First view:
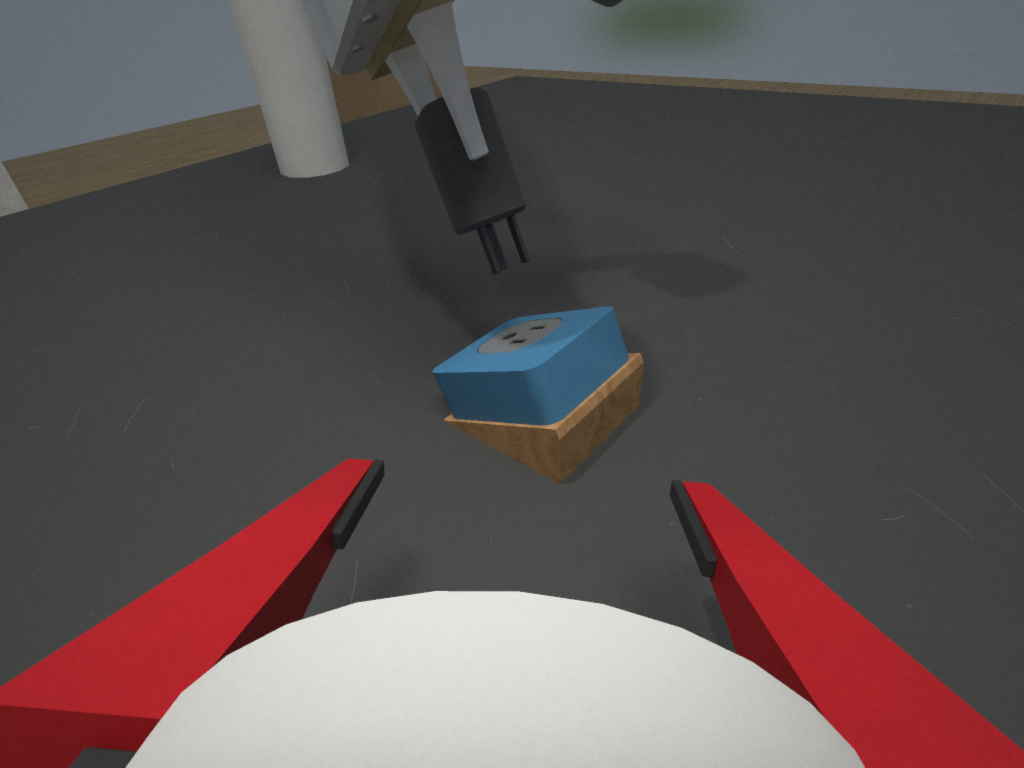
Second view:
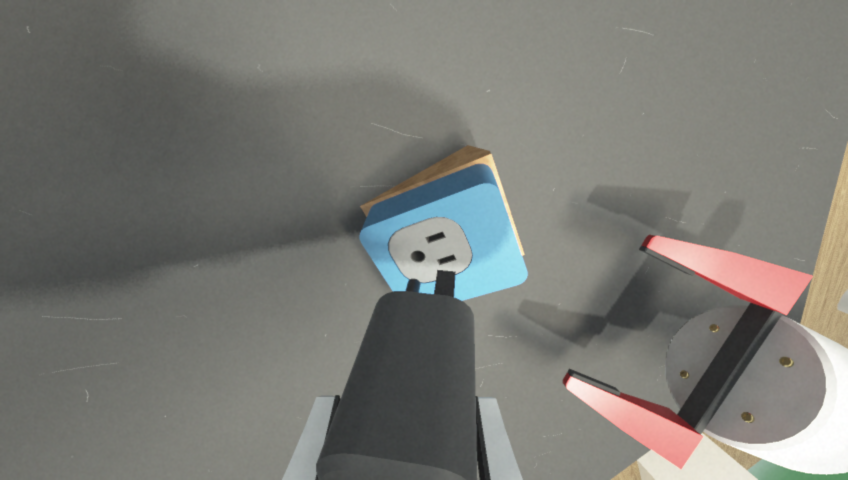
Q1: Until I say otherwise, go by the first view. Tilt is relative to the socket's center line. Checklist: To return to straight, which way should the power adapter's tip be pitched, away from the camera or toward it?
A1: The tip should be pitched 5° away from the camera.

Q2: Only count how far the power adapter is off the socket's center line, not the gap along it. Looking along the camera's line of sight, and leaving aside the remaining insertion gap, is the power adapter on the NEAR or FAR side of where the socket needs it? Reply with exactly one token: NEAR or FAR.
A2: FAR

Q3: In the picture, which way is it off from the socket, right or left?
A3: right

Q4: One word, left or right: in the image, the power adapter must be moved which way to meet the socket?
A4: left
